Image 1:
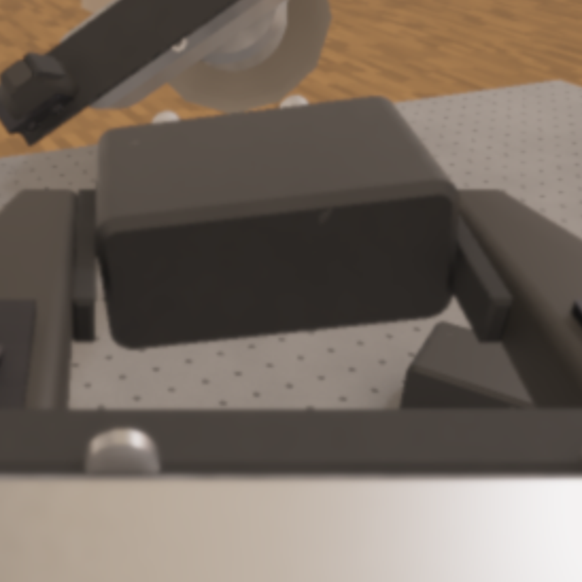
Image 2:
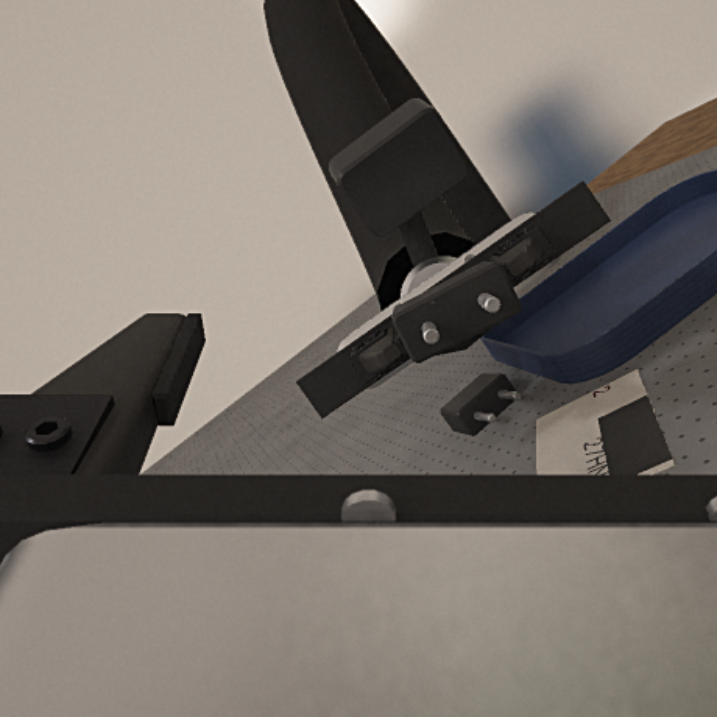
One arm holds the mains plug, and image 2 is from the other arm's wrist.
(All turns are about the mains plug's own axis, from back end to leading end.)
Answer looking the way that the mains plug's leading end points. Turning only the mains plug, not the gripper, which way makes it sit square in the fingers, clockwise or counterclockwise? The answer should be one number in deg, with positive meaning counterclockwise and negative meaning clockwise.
-8
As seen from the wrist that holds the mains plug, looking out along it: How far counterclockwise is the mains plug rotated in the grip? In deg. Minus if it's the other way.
+8
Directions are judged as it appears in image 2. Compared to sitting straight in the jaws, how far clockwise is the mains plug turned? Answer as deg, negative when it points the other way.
+8
